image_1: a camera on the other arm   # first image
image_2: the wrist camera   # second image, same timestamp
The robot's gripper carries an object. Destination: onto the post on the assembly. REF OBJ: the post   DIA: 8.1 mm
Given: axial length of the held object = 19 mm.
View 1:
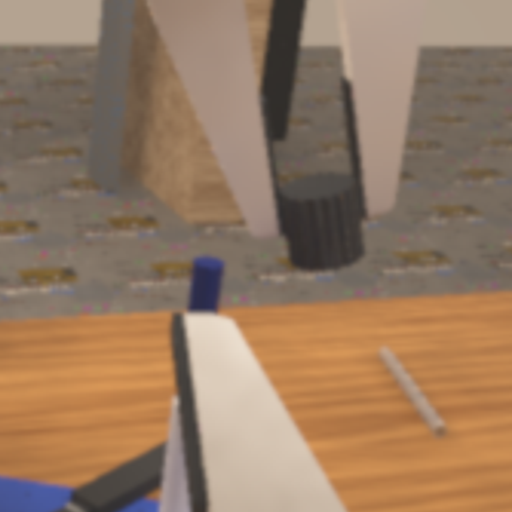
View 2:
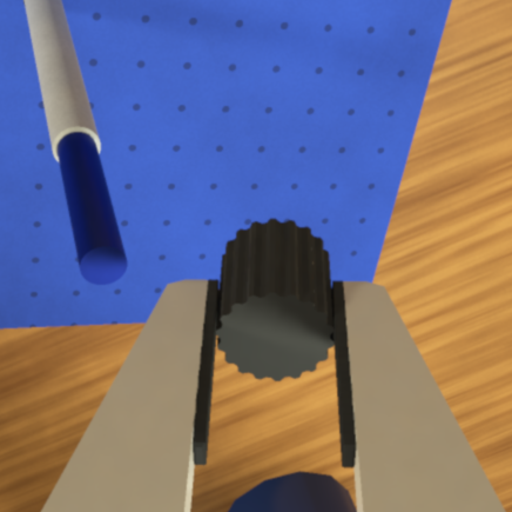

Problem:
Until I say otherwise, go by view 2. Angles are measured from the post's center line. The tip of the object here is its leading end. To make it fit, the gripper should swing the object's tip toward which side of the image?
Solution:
Left
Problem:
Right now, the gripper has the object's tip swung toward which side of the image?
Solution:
Right
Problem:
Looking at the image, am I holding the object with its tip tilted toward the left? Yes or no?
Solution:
No
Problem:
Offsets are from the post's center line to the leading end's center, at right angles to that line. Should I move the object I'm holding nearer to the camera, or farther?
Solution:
I should move it nearer.
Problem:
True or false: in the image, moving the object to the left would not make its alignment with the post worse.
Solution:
True
